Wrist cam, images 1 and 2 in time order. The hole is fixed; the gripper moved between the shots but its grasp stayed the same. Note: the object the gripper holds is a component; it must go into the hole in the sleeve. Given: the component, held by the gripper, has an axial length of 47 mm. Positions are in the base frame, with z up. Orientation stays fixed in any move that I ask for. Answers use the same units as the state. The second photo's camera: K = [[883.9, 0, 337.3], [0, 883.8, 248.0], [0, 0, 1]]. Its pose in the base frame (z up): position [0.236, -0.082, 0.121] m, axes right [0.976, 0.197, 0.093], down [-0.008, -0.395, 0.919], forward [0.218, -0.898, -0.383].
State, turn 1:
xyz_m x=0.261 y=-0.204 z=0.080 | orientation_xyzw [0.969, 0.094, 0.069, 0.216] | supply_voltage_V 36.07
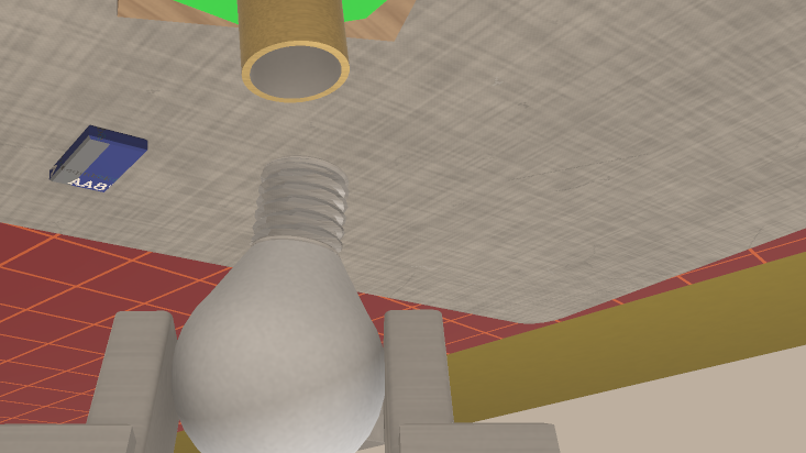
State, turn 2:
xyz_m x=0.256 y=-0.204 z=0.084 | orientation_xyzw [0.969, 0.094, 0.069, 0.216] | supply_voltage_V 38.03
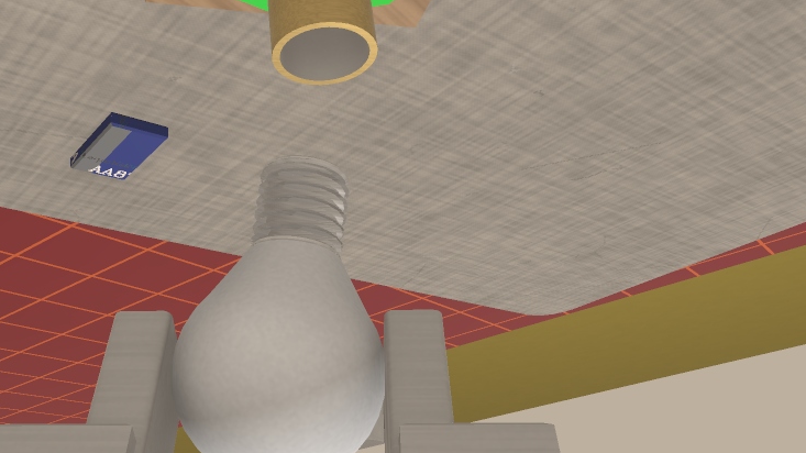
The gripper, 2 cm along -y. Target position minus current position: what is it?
x=0.000 y=-0.020 z=0.000
